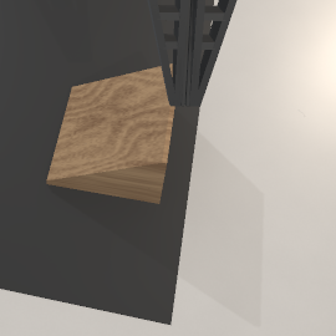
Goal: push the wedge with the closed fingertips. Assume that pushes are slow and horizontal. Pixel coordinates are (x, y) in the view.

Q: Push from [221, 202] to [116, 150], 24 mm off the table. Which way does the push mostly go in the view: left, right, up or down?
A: left

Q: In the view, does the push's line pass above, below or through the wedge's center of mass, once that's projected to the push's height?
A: Below it

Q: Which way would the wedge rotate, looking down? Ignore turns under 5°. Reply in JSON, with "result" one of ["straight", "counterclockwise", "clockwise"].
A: {"result": "clockwise"}
